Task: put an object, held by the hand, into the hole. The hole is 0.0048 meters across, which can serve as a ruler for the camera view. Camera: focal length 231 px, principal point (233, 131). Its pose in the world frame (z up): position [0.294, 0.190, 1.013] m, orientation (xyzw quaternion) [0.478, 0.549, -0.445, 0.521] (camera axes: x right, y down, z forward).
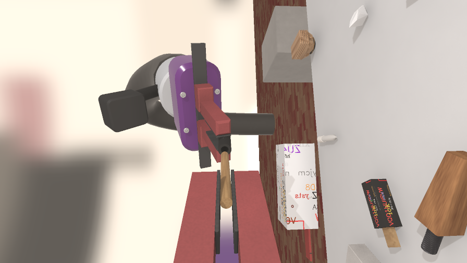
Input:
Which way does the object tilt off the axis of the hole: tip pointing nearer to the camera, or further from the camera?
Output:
further

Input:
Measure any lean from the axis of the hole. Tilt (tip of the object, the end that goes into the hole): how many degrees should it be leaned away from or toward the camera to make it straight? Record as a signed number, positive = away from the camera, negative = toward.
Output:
-13.0°

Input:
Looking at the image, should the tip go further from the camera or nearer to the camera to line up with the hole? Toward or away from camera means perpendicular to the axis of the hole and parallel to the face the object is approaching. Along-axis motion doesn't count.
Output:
further

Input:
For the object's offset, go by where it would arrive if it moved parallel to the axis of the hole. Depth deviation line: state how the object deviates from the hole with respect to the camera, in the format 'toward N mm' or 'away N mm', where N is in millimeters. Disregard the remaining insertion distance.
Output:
toward 2.8 mm

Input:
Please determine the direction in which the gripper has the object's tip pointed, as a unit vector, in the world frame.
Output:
[-0.06, -1.00, -0.01]

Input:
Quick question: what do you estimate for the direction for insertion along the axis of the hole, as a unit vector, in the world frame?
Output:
[-0.29, -0.96, -0.02]

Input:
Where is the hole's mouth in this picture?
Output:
(224, 149)

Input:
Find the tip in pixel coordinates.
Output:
(224, 155)

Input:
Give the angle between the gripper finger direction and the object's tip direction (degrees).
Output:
13.1°

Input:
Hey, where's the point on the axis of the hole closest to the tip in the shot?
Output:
(224, 159)

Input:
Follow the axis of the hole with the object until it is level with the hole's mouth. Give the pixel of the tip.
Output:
(224, 146)
